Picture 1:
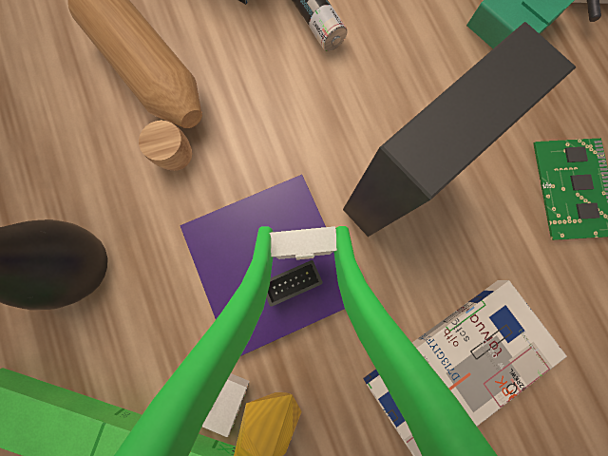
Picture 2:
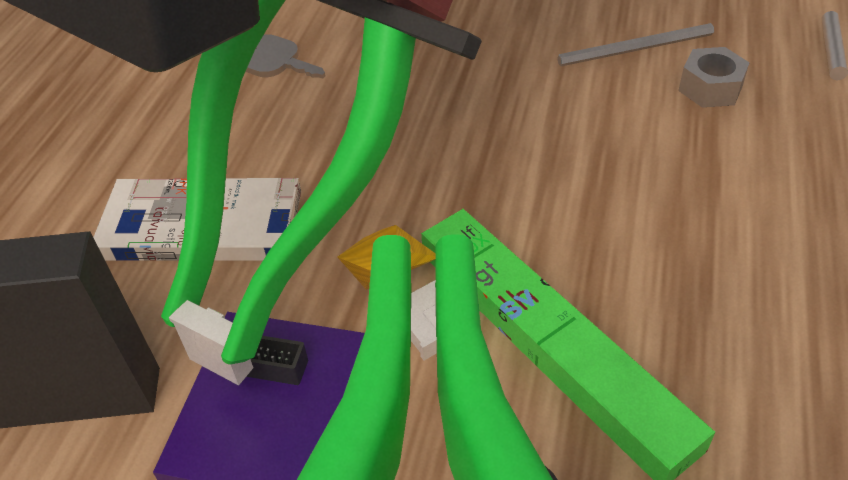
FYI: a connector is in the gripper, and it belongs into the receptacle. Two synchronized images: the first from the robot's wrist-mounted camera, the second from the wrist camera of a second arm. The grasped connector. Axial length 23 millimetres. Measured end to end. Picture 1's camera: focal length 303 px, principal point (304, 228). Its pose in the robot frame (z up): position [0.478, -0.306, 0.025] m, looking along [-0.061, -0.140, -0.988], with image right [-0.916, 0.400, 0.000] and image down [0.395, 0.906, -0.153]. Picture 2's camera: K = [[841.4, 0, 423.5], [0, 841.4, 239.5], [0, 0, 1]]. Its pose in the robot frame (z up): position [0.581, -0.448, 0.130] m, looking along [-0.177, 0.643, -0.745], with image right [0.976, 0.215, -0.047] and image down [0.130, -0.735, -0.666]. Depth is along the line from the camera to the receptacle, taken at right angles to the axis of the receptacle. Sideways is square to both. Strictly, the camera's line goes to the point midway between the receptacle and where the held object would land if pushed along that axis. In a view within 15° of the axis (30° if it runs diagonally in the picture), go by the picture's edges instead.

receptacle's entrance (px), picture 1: (291, 283)
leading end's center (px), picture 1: (303, 247)
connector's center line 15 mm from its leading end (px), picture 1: (303, 243)
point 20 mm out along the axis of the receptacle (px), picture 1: (289, 284)
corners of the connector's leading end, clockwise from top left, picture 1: (277, 240), (327, 236), (329, 254), (279, 259)
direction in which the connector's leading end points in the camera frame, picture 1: [0.00, 0.15, 0.99]
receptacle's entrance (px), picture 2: (265, 350)
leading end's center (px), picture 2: (221, 364)
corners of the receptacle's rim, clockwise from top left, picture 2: (240, 335), (299, 344), (291, 365), (231, 355)
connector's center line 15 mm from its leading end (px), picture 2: (210, 337)
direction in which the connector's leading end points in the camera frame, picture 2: [0.05, 0.67, 0.74]
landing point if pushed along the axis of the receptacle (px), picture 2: (225, 372)
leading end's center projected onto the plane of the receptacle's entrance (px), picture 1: (303, 248)
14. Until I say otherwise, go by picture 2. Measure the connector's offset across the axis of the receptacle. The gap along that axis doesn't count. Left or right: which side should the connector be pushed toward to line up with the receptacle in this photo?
right
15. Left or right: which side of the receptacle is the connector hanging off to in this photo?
left
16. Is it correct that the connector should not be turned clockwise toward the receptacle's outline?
Yes
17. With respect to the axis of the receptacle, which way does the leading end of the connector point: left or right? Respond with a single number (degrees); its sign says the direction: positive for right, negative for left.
-0.1
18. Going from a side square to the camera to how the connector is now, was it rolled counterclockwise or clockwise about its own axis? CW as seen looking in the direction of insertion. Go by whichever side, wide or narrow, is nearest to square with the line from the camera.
counterclockwise
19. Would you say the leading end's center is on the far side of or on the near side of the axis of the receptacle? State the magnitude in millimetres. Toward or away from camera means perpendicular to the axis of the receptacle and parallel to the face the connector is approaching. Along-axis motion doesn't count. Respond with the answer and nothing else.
near side, 3 mm
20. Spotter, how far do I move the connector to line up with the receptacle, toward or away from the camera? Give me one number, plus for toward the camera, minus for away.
-3 mm
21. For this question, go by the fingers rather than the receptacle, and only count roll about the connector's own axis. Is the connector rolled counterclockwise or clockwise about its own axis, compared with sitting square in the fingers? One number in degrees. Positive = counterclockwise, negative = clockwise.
5.1
